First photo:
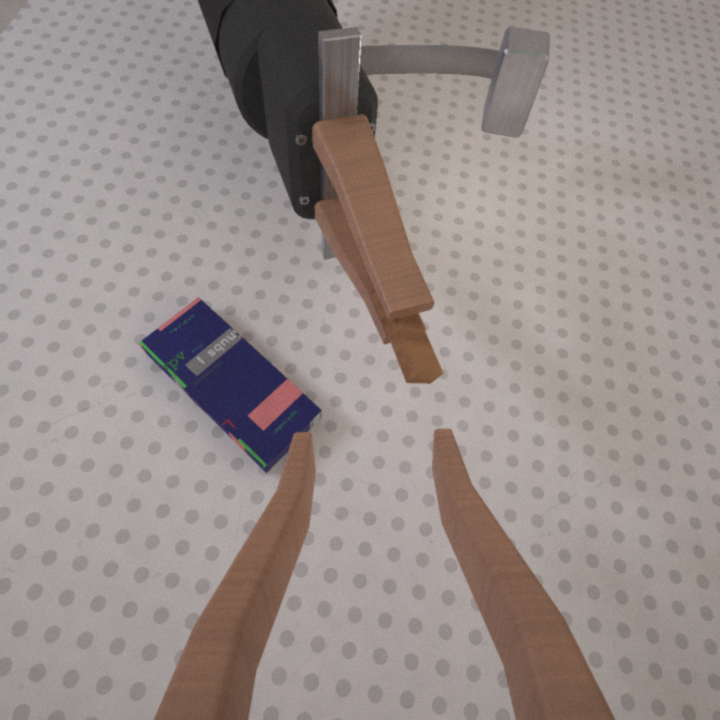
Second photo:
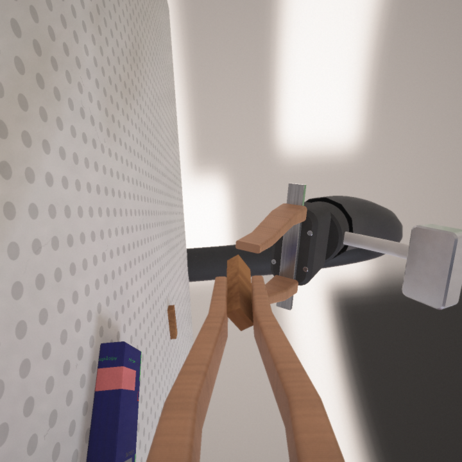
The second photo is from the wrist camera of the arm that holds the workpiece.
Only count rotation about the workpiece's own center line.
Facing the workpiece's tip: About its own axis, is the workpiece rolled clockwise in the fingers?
yes
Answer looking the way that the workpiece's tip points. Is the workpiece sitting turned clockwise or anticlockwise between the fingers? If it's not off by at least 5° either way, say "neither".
anticlockwise
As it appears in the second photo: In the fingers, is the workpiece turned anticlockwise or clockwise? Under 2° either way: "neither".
anticlockwise
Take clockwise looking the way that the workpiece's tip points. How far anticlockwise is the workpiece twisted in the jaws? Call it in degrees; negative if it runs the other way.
+32
